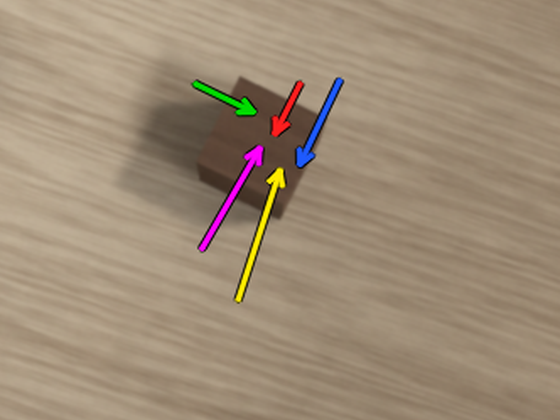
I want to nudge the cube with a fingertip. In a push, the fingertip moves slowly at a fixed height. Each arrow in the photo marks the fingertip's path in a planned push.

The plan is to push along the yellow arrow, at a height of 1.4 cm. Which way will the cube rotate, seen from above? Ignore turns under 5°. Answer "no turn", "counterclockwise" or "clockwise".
counterclockwise
